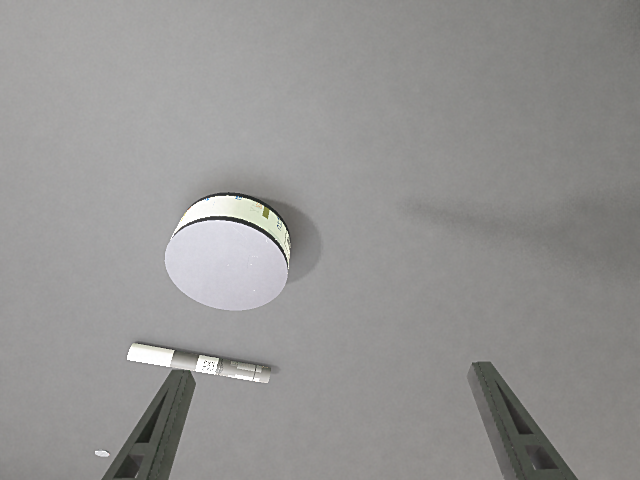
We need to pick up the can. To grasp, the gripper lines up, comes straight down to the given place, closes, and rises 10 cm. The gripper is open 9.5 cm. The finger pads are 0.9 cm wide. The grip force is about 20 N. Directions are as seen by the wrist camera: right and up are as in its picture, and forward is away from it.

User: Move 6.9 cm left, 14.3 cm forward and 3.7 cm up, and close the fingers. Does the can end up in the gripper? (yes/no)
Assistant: yes
